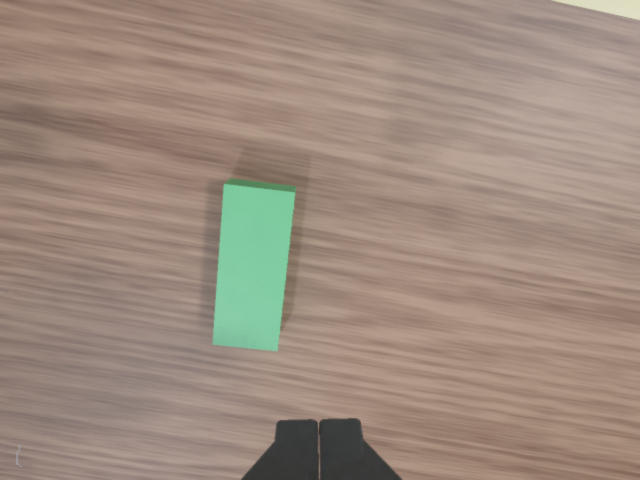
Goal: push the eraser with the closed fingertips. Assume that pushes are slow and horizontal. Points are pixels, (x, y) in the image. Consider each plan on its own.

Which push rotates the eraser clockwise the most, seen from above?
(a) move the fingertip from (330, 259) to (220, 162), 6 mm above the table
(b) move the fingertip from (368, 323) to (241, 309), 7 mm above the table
(b)

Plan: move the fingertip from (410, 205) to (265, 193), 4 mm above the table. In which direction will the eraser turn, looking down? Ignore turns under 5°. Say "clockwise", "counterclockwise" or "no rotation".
counterclockwise

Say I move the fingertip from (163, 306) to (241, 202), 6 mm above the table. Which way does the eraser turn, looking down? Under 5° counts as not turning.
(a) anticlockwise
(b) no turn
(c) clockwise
c

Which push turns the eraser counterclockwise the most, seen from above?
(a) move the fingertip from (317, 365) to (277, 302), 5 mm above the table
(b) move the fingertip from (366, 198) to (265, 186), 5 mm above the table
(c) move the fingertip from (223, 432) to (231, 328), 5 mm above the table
(b)

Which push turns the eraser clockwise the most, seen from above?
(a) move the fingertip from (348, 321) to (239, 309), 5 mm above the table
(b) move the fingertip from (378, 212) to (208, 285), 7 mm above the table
(a)
